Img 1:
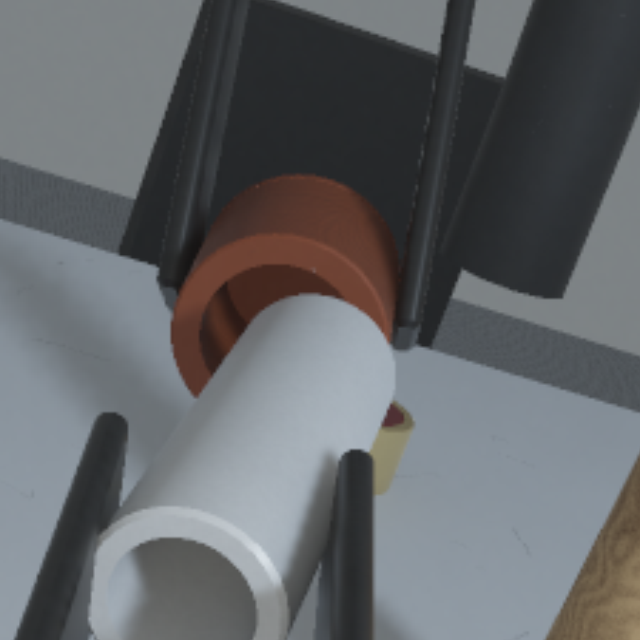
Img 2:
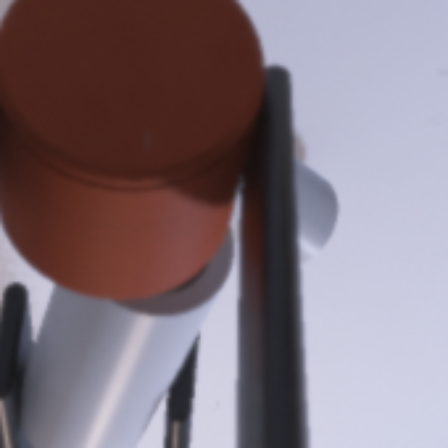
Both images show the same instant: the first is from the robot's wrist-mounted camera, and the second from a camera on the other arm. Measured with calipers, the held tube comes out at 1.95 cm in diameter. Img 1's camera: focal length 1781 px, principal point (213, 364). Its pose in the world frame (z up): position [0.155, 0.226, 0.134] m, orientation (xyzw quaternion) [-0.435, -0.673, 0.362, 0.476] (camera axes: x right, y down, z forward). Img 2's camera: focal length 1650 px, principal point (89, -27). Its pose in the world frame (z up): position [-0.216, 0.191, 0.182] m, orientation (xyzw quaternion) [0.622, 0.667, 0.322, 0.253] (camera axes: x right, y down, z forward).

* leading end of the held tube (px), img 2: (154, 239)

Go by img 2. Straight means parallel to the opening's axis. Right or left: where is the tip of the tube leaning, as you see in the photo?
right
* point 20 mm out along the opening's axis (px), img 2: (106, 265)
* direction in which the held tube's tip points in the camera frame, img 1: [0.25, -0.35, 0.90]
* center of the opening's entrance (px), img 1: (278, 340)
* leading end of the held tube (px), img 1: (315, 371)
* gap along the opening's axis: 10 mm
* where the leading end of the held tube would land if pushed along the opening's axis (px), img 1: (322, 342)

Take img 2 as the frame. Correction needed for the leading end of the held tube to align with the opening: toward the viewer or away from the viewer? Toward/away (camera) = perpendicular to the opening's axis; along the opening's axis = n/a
away
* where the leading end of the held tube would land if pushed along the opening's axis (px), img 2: (161, 201)
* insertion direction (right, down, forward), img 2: [0.04, -0.58, -0.82]
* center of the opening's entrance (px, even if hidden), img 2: (114, 189)
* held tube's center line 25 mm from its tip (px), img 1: (268, 454)

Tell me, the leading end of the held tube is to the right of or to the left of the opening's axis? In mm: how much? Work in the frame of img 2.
5 mm right

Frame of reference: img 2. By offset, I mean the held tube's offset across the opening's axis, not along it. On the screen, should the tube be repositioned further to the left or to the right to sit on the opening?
It should be repositioned further to the left.
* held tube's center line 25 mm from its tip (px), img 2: (120, 319)
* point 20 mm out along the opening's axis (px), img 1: (259, 401)
